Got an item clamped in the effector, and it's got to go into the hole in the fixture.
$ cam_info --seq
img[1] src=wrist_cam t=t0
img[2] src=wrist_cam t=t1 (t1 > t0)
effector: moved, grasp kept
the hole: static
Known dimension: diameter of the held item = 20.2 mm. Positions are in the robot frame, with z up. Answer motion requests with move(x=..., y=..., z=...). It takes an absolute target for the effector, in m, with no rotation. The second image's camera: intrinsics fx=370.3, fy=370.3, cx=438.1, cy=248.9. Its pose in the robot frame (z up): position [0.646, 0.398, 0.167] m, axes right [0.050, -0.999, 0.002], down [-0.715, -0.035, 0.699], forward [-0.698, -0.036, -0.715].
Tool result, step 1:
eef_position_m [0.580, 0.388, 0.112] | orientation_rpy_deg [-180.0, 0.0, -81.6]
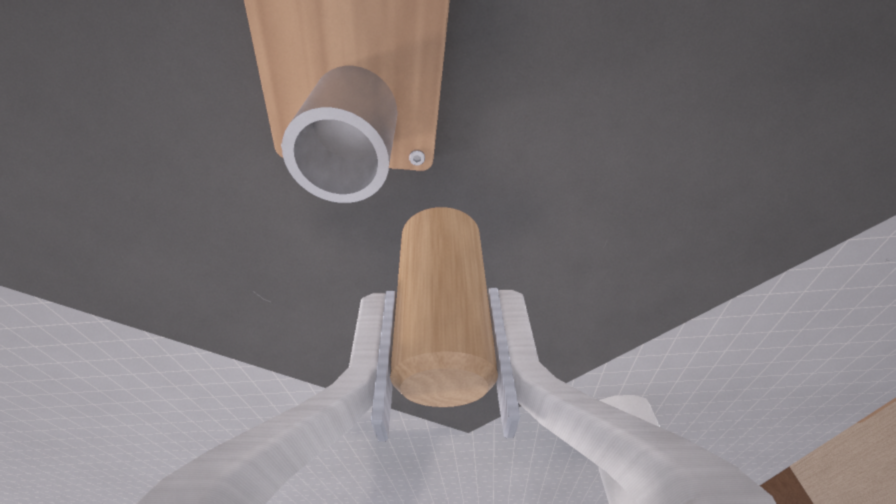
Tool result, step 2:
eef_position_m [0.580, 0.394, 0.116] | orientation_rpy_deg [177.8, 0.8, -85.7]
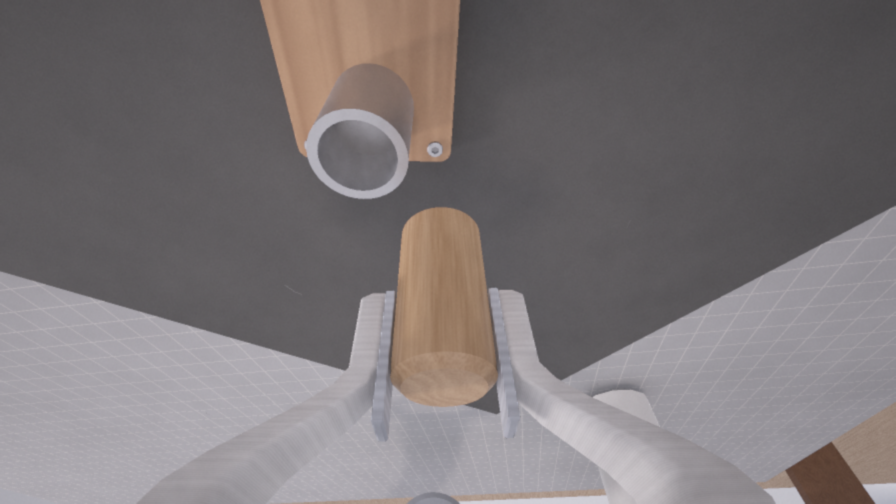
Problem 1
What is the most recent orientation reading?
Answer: [177.8, 0.8, -85.7]

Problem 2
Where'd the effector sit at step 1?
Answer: [0.580, 0.388, 0.112]
